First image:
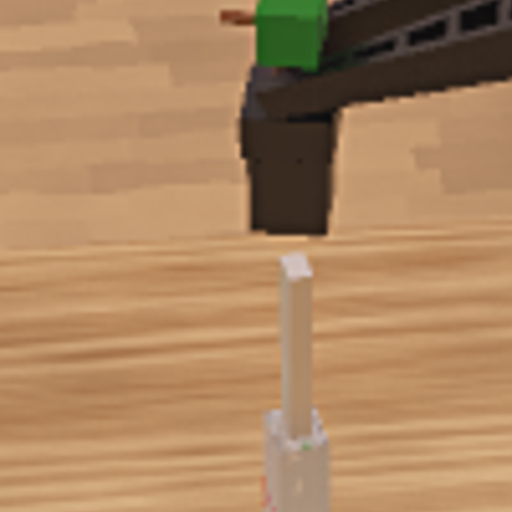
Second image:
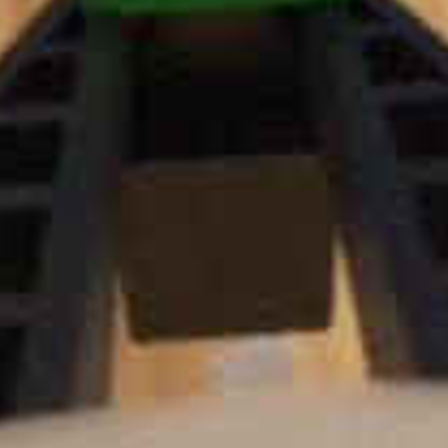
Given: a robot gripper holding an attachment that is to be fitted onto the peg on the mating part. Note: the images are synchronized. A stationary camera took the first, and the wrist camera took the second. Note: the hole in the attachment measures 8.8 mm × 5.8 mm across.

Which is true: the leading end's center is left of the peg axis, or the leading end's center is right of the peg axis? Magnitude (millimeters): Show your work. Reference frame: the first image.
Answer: Leading end at [292, 207], peg at [296, 265]
Gap along the axis ≈ 17.6 mm
Pushed straight on, it lands at [292, 272]
Its miss has a component of 3.9 px left
Scale that way ≈ 4.73 px/mm
Offset = 3.9 / 4.73 = 0.8 mm
Answer: left, 0.8 mm
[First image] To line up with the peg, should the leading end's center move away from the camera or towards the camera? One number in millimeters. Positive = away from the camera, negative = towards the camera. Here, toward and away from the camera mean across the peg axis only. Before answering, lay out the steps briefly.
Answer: The first image: leading end at [292, 207], peg at [296, 265]
The second image: leading end at [227, 263], peg at [253, 360]
Let g be the gap along the axis, d the offset away from the first image's camera, and s the offset to the right in the first image
s ≈ -0.8 mm
In the first image it looks 12.3 mm out along the axis: 0.78 g + 0.63 d = 12.3
In the second image it looks -2.3 mm across the axis (right is positive): 0.99 d + 0.15 s = -2.3
Solving: g = 17.5 mm, d = -2.2 mm
Answer: 2.2
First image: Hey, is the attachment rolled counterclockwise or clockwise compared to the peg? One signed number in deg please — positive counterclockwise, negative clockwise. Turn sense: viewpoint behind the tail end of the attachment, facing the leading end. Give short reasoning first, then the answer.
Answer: Across its leading end, its midline runs from [252, 205] to [332, 210]
Matched to the peg, that would run from [253, 213] to [330, 201]
So it's rolled about 21° clockwise
Answer: -21
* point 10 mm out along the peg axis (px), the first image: [296, 229]
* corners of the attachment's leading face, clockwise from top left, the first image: [258, 176], [336, 181], [327, 238], [246, 234]
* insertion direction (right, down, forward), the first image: [-0.10, 0.81, 0.58]
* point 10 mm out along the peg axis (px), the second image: [251, 309]
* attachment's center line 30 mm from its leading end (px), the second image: [218, 62]
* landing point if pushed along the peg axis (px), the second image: [231, 356]
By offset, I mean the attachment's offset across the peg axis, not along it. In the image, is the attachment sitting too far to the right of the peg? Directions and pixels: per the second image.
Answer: No
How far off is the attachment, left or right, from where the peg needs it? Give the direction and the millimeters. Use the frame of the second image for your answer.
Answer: 2.3 mm left
